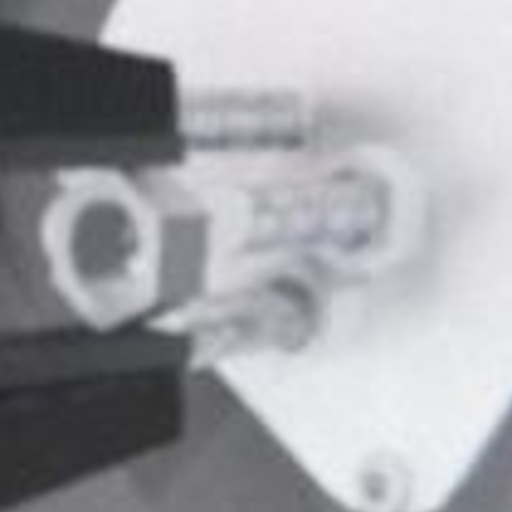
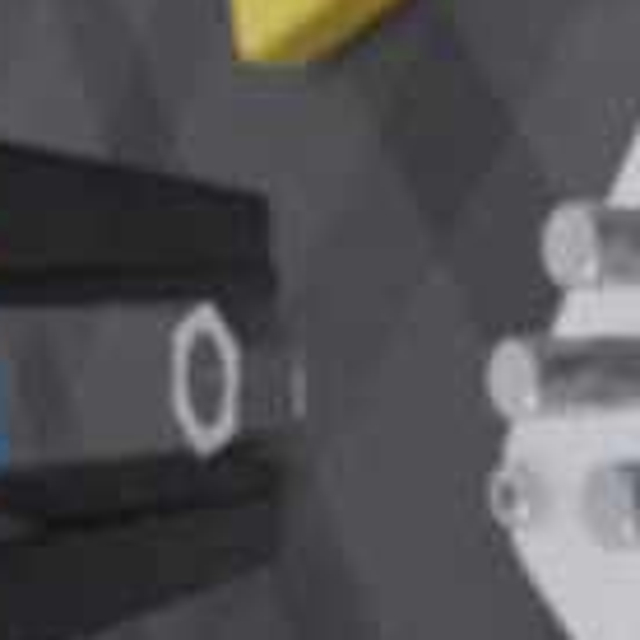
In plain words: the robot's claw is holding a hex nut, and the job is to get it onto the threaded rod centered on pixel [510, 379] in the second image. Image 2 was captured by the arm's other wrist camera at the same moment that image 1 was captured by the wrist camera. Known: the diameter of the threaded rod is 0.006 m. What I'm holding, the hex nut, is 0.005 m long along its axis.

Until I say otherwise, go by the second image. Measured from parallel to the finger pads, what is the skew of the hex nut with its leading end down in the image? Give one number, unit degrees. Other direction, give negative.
0

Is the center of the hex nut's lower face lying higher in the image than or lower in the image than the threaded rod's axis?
Higher

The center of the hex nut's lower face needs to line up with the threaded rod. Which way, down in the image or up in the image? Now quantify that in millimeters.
1.4 mm down

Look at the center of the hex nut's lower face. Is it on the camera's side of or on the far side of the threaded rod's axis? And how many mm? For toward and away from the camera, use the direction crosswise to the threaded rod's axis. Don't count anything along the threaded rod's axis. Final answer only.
8.4 mm to the far side

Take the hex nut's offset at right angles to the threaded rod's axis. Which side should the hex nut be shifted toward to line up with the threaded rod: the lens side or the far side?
the lens side

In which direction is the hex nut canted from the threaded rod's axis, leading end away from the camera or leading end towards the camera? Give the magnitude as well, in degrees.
0°

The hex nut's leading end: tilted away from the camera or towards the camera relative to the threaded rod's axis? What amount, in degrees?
0°
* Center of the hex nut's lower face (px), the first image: (160, 243)
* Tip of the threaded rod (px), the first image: (219, 220)
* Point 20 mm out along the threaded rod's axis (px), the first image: (17, 235)
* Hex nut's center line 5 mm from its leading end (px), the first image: (105, 248)
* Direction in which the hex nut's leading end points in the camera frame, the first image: [0.58, -0.02, 0.81]
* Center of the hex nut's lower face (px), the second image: (271, 375)
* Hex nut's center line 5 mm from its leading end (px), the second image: (205, 379)
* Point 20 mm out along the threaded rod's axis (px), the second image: (258, 396)
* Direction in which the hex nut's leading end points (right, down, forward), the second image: [0.81, -0.02, 0.59]
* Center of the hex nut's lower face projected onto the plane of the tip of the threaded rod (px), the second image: (446, 365)
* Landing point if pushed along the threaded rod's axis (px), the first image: (302, 231)
